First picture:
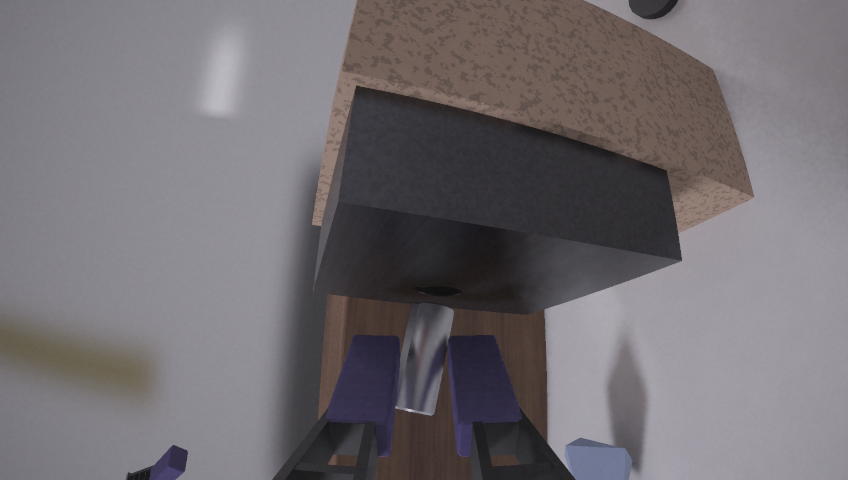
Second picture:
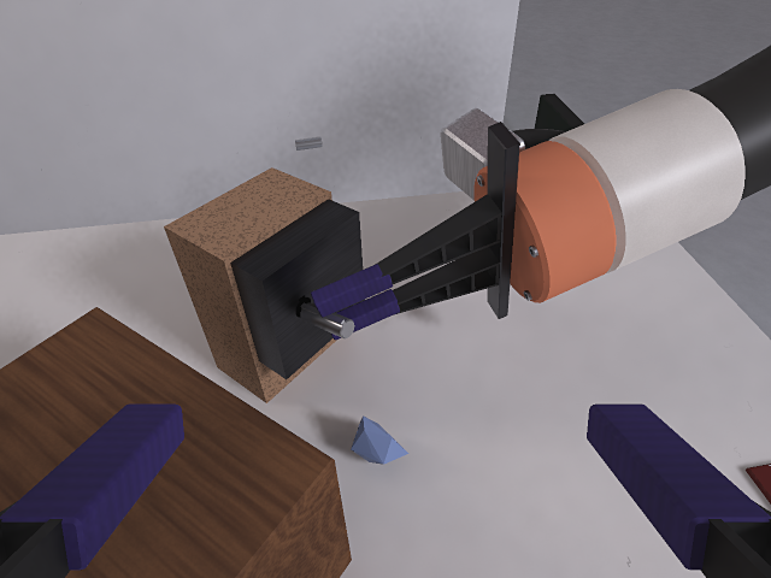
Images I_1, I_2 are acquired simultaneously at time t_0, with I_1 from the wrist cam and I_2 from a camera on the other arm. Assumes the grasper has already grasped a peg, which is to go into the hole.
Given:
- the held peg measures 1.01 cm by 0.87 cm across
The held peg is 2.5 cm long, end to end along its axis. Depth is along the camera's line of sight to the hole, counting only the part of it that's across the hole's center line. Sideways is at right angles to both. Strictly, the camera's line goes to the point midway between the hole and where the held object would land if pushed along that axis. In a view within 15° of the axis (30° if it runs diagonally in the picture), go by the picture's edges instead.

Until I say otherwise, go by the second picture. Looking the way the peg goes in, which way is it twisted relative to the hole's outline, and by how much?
Counterclockwise, 17°

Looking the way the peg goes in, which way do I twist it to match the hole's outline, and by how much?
Clockwise, 17°

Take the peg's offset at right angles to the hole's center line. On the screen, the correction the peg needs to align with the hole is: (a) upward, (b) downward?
(a) upward

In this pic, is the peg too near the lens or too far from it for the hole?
Too near

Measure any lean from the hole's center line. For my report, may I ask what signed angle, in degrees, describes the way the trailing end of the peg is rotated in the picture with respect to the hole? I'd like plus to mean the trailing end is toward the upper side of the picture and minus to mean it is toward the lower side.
+5°

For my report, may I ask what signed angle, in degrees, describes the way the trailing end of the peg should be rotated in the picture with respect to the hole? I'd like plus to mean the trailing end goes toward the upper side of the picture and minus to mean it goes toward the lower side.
-5°

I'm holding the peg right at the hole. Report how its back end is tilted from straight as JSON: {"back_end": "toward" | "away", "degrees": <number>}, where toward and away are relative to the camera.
{"back_end": "toward", "degrees": 8}

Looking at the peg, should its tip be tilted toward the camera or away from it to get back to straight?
toward
